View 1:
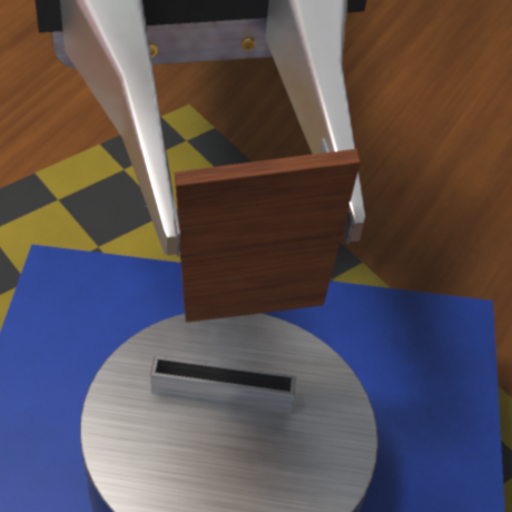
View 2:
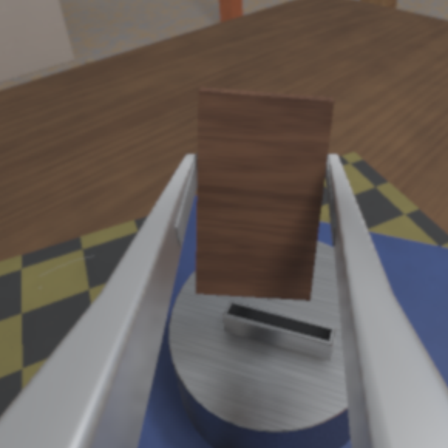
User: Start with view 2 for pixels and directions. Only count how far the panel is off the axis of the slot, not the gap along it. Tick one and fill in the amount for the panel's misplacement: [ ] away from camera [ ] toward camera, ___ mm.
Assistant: Toward camera, 5.4 mm
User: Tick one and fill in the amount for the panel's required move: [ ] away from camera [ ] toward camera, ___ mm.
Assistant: Away from camera, 5.4 mm
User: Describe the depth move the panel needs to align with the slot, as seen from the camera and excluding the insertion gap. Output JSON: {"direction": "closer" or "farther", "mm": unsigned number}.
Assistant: {"direction": "farther", "mm": 5.4}
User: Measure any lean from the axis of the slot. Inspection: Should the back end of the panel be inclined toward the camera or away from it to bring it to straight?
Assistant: The back end should be inclined 13° toward the camera.
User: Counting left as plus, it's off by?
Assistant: 9.3 mm
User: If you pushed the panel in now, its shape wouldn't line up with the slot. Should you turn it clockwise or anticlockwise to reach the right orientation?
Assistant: Turn it clockwise.
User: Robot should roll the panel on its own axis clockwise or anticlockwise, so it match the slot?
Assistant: clockwise
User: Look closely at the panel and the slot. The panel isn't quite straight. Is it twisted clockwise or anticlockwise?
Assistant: anticlockwise
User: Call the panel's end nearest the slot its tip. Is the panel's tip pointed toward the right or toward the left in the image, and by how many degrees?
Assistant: Toward the left, 5°
